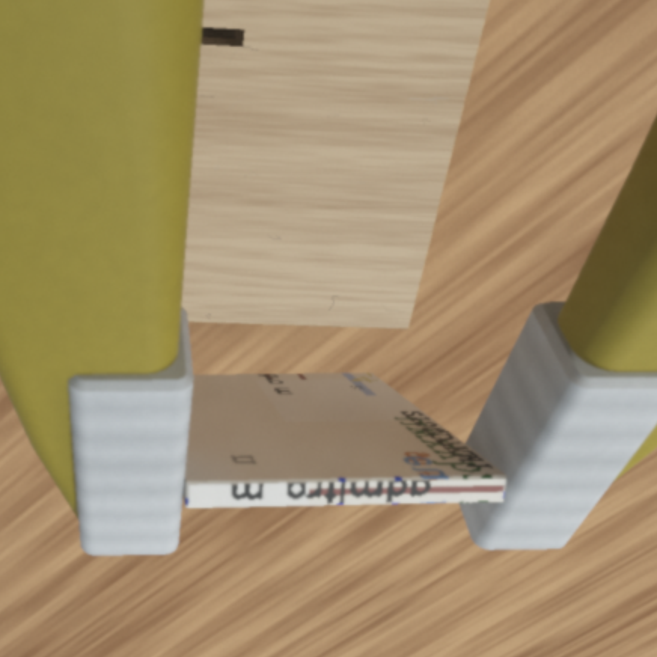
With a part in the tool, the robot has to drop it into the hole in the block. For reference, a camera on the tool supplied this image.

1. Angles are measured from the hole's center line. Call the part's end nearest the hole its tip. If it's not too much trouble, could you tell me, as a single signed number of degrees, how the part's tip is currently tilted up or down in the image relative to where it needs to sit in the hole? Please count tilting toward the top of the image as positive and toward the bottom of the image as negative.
-14°
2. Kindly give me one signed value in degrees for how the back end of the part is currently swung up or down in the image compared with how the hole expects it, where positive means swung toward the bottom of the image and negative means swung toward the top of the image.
-14°
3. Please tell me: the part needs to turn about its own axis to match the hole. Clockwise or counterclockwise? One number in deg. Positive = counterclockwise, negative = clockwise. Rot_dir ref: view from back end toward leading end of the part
-2
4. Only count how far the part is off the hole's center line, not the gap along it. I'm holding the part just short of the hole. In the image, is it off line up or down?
down
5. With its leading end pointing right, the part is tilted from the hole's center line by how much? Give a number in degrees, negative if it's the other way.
-1
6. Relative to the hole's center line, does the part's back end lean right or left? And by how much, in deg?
Right, 1°
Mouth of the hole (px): (174, 34)
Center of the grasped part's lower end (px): (264, 382)
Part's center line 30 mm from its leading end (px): (340, 482)
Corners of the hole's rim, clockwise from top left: (103, 21), (244, 29), (243, 47), (103, 39)
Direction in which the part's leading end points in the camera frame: [-0.06, -0.32, 0.94]
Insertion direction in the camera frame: [-0.04, -0.54, 0.84]
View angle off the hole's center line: 7°
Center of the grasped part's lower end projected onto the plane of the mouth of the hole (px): (201, 190)
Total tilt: 14°
